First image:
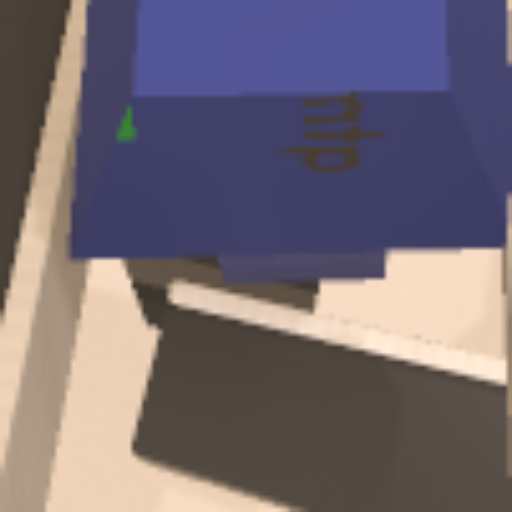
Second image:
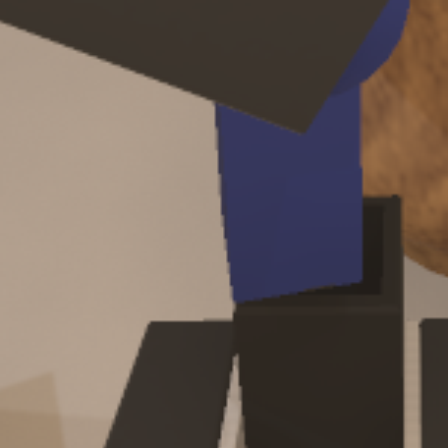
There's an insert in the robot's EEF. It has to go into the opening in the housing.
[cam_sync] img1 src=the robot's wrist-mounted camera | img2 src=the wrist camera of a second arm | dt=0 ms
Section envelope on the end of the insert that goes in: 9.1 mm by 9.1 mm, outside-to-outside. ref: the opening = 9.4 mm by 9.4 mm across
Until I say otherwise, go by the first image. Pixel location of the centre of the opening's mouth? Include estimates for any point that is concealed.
[243, 151]

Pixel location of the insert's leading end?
[305, 192]

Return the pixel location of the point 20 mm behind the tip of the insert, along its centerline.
[301, 116]

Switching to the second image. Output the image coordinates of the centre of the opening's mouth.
[322, 247]

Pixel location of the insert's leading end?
[289, 249]

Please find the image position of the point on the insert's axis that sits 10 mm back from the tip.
[285, 135]

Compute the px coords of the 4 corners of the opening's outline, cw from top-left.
[268, 205], [384, 204], [382, 294], [254, 295]

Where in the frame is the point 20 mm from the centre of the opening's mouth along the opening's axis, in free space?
[310, 30]

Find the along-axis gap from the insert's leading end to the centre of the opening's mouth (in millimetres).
4.1

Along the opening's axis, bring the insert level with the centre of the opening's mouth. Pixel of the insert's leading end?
[292, 291]

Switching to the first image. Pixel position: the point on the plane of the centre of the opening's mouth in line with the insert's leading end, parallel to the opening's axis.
[304, 204]

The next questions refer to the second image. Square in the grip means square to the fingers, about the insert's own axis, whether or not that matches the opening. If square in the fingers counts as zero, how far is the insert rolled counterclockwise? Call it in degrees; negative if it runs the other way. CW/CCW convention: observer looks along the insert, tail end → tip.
1

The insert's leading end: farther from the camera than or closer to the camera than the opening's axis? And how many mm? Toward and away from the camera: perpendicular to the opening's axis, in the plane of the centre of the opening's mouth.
4.0 mm closer

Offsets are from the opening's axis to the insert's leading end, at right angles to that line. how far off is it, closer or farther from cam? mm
closer, 4.0 mm

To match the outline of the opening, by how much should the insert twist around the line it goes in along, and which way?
Clockwise, 13°.

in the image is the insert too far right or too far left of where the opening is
too far left
